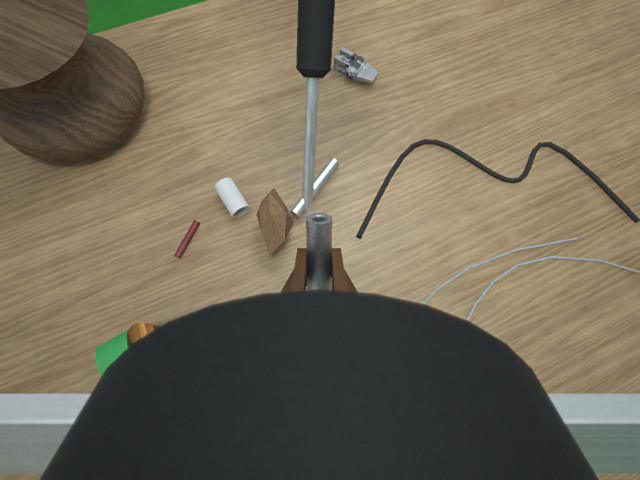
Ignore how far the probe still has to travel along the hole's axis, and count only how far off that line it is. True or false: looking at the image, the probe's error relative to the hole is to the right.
False
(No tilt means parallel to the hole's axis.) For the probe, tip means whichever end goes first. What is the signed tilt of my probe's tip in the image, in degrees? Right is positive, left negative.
-3°
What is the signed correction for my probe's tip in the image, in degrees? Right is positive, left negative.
3°
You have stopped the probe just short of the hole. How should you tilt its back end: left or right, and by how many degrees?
Left, 3°
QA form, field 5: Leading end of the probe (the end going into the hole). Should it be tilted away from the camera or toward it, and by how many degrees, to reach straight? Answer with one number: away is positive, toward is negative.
4°
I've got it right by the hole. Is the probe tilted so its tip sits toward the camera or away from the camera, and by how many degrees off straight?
Tip toward the camera, 4°
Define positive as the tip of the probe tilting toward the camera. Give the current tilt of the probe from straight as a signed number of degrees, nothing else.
4
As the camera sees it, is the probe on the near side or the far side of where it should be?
the far side
